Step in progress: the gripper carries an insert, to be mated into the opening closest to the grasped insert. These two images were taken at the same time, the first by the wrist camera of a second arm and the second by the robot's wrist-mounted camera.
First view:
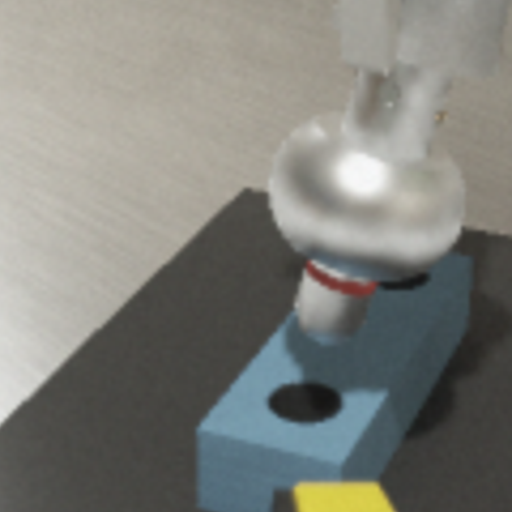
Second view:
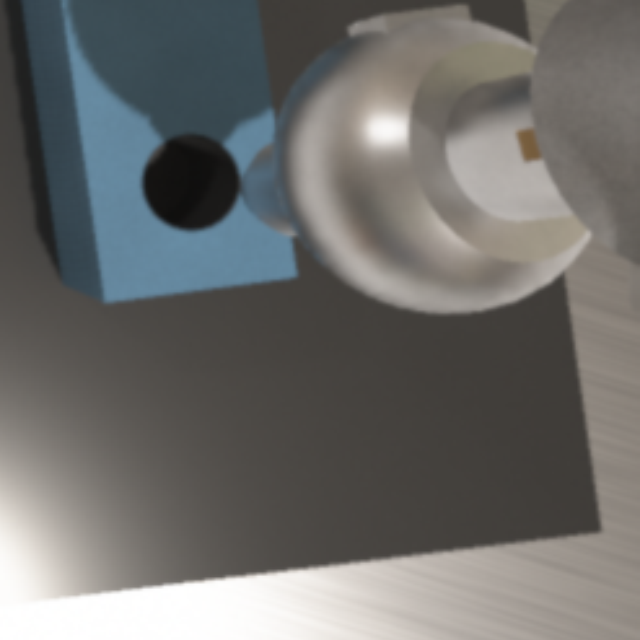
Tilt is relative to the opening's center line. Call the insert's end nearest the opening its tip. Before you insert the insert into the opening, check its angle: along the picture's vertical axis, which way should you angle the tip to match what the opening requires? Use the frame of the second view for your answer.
Up
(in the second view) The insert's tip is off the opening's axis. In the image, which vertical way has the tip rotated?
Down
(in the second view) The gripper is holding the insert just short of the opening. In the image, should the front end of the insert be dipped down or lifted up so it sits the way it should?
up
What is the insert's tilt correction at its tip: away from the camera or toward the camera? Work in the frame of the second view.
The tip needs 10° away from the camera.
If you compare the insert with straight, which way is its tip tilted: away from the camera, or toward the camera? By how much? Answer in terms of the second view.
Toward the camera, 10 degrees
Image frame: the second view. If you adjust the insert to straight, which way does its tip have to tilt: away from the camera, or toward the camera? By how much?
Away from the camera, 10 degrees
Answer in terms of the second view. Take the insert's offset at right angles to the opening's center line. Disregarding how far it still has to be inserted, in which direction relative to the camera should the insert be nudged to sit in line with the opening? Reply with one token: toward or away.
toward
